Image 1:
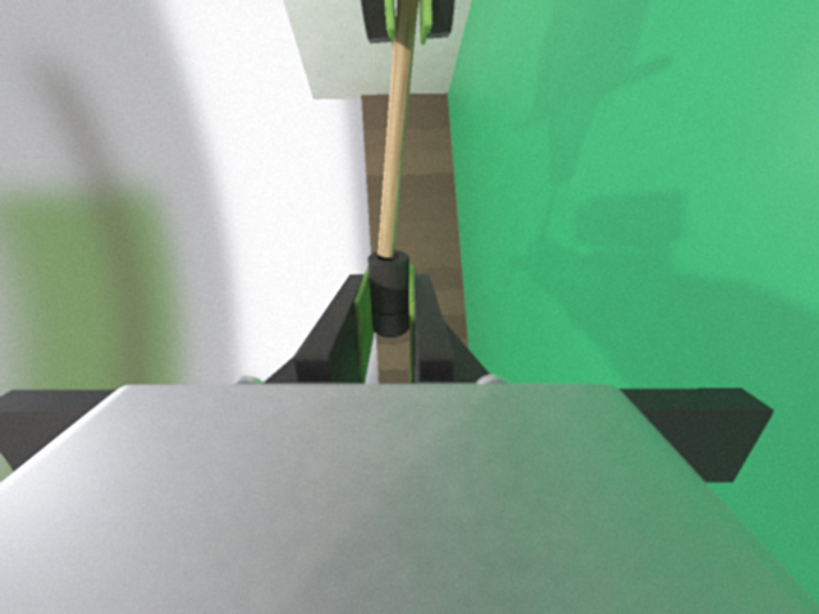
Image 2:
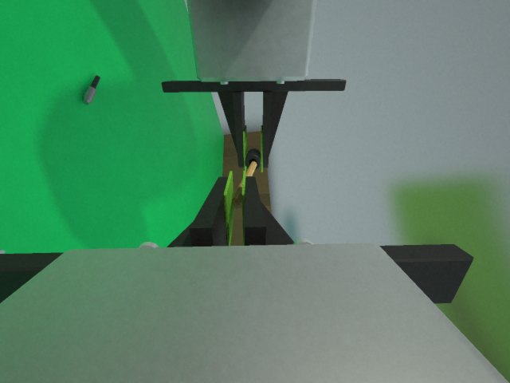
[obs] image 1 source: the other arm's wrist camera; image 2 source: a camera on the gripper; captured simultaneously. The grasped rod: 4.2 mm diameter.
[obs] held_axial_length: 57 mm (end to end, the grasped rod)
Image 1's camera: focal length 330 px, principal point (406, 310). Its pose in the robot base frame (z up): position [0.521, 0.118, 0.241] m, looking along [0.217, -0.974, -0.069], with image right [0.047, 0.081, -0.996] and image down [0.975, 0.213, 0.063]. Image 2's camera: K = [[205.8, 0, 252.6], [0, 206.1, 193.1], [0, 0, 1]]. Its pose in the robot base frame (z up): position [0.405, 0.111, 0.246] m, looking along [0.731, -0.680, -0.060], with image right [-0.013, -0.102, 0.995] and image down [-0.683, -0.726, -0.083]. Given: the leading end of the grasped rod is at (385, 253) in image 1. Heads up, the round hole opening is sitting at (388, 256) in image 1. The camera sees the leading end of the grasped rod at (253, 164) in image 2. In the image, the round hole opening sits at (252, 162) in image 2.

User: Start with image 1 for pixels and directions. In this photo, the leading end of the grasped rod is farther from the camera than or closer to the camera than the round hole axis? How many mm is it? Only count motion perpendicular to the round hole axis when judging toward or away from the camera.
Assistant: farther, 0.9 mm
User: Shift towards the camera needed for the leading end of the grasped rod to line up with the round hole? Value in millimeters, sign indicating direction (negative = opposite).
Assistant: 0.9
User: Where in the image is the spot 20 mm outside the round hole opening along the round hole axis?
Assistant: (385, 177)
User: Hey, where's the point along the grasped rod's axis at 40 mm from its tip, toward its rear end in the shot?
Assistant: (401, 74)
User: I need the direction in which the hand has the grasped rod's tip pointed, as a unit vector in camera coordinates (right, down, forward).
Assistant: [-0.11, 0.86, 0.50]
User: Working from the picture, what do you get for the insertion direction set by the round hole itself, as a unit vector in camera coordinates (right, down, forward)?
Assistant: [0.01, 0.85, 0.53]
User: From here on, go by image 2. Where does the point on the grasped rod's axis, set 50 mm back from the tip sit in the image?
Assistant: (238, 195)
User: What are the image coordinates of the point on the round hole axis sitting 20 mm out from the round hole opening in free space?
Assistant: (251, 171)
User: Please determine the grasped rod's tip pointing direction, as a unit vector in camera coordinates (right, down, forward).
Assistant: [0.15, -0.43, 0.89]
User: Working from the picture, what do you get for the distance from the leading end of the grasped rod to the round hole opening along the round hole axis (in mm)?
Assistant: 0.4 mm
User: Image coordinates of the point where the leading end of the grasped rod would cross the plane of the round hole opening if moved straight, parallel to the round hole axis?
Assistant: (253, 164)
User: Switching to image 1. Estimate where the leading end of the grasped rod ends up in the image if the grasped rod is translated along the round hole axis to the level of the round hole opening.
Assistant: (386, 255)
